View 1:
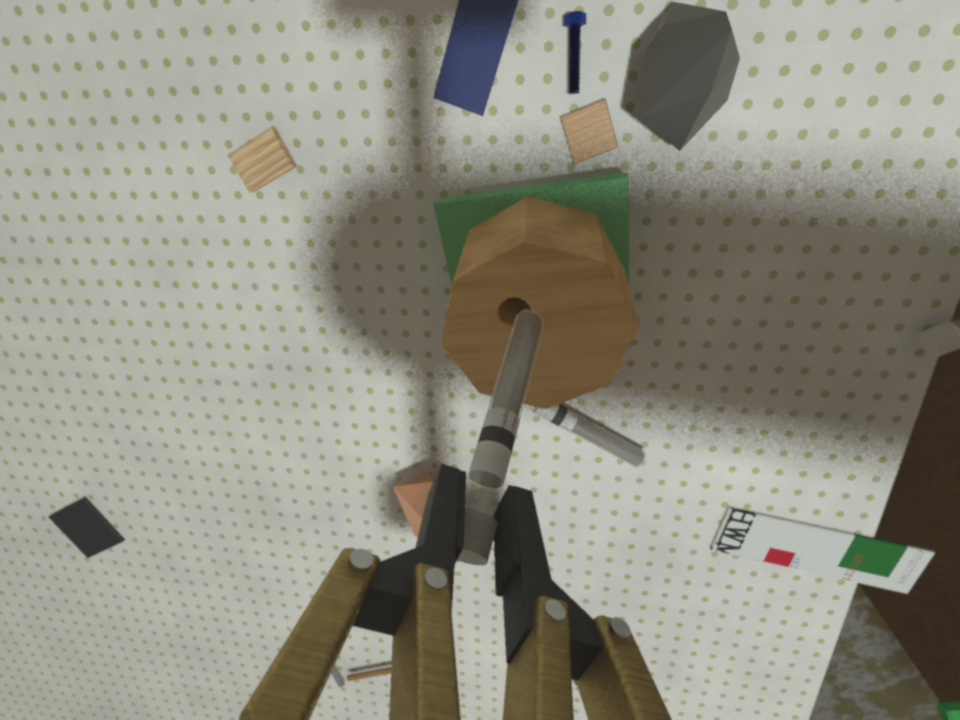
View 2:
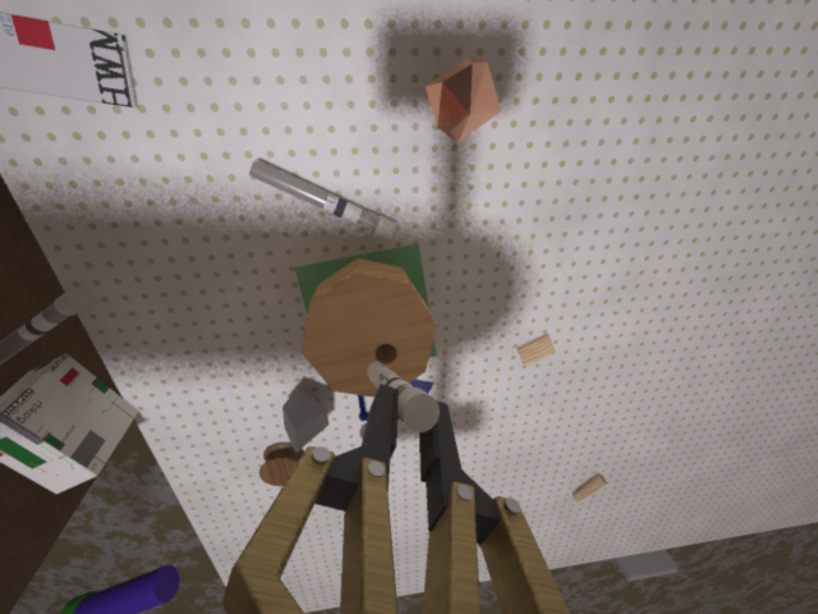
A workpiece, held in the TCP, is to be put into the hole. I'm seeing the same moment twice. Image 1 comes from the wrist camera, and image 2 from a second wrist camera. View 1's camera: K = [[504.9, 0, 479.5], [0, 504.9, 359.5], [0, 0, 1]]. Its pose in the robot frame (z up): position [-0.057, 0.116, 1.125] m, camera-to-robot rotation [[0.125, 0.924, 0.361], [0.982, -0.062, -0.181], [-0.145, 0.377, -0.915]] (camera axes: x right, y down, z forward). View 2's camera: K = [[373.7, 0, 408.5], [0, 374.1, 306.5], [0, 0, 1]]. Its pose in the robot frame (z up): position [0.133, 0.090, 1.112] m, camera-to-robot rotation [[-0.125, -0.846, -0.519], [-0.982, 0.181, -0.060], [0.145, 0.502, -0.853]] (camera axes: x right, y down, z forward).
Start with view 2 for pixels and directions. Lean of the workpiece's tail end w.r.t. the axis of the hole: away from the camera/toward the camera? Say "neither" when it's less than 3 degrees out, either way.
Toward
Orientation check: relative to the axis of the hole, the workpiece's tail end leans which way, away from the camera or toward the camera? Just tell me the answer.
Toward
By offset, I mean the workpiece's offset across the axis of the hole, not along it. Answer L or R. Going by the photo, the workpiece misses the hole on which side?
L
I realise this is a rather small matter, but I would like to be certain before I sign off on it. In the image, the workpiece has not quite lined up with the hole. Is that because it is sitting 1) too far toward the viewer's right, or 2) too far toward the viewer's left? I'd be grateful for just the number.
2
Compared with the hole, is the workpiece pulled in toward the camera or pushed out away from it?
Pushed out
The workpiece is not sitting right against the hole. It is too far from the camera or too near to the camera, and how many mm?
Too far from the camera, by 4.4 mm.
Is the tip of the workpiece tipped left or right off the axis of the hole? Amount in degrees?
10 degrees left
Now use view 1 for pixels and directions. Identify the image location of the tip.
(530, 318)
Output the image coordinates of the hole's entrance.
(514, 312)
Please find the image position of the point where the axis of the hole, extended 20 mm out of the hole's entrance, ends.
(511, 341)
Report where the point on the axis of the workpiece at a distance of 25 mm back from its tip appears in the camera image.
(515, 373)
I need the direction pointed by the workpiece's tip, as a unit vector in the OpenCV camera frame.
[0.26, -0.77, 0.58]
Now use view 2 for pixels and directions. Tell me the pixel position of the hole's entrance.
(386, 354)
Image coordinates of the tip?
(375, 371)
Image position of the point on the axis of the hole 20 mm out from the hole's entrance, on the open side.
(387, 369)
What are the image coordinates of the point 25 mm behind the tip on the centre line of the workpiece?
(384, 379)
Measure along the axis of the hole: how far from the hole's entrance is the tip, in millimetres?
11.6 mm
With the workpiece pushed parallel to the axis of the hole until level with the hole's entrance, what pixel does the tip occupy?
(375, 362)
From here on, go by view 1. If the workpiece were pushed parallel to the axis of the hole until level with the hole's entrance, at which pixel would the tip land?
(531, 302)
